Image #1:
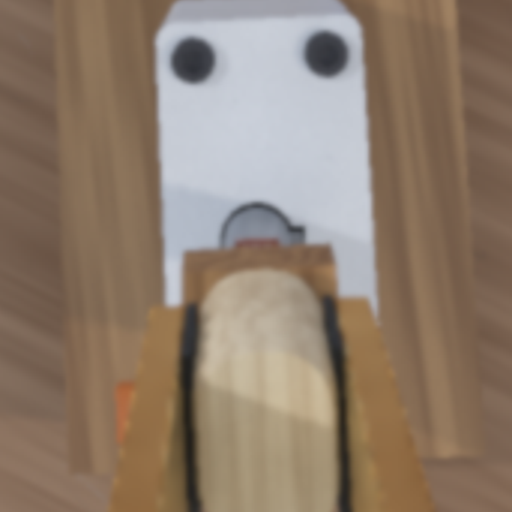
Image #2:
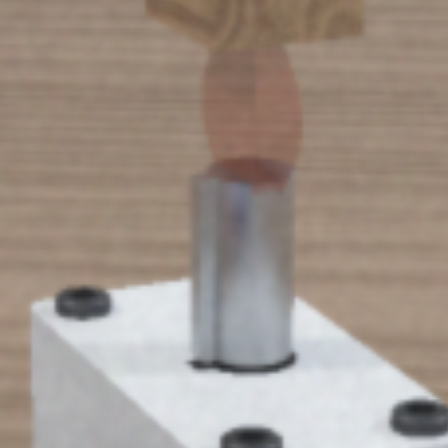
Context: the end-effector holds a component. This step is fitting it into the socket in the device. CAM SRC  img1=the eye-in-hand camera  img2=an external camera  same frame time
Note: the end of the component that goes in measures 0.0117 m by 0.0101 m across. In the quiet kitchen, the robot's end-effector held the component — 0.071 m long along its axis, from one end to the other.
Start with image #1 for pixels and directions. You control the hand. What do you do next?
It's lined up and straight, so push it straight in.
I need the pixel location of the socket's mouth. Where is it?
(257, 241)
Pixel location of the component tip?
(257, 242)
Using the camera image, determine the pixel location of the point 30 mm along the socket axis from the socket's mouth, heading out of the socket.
(260, 305)
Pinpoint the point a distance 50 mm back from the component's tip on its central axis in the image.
(263, 365)
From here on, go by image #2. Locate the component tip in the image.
(248, 351)
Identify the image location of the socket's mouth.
(248, 357)
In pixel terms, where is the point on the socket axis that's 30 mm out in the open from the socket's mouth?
(250, 102)
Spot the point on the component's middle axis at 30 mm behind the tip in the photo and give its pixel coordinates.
(251, 96)
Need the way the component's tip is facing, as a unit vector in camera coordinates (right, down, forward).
[0.01, 0.94, 0.35]
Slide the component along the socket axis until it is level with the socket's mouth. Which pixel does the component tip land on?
(248, 357)
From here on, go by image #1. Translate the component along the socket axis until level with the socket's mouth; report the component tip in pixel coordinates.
(257, 241)
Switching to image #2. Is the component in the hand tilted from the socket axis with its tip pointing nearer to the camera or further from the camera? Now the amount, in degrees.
0°
